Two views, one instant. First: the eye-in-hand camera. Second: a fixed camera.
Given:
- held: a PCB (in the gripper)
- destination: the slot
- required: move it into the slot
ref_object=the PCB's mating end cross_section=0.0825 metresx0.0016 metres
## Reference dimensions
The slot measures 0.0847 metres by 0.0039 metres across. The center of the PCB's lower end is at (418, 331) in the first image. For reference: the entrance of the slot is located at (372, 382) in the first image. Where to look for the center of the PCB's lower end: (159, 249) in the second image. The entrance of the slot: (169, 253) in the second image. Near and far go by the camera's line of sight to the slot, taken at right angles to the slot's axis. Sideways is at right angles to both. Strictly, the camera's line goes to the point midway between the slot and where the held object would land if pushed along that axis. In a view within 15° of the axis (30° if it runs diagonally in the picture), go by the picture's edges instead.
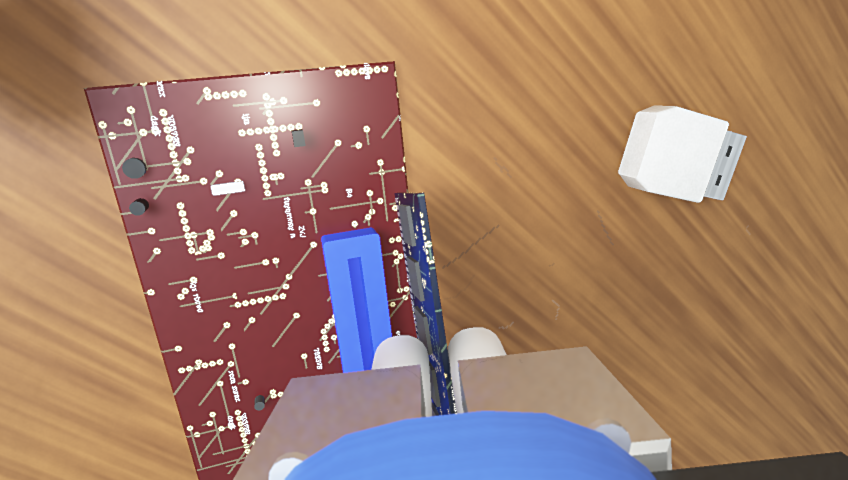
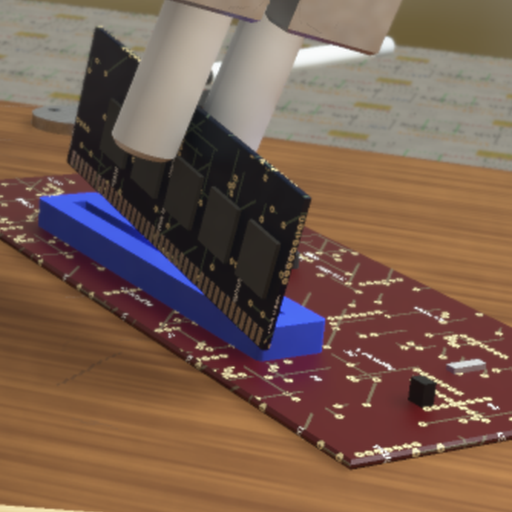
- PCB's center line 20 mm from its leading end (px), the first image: (434, 352)
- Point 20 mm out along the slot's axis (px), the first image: (385, 421)
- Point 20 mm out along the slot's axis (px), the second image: (176, 166)
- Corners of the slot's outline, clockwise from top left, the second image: (71, 201), (85, 200), (285, 313), (269, 315)
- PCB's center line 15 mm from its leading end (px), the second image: (174, 184)
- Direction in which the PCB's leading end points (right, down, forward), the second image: [-0.20, 0.88, 0.44]
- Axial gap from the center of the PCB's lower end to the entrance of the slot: 8 mm
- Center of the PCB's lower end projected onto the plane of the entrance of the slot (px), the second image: (156, 286)
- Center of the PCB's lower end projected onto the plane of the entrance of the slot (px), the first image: (411, 319)

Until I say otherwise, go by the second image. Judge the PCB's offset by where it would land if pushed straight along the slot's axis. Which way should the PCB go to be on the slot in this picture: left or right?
right

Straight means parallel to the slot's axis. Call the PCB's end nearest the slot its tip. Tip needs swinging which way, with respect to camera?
Toward the camera.

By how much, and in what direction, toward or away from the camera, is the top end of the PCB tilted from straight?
8° toward the camera

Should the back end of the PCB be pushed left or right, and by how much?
Left, 8°

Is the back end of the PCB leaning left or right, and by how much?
Right, 8°

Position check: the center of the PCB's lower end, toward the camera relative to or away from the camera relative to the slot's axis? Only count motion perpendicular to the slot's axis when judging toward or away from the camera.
Toward

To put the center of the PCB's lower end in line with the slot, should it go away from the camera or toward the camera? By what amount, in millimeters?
24 mm away

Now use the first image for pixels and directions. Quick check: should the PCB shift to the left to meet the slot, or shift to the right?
It should shift to the left.
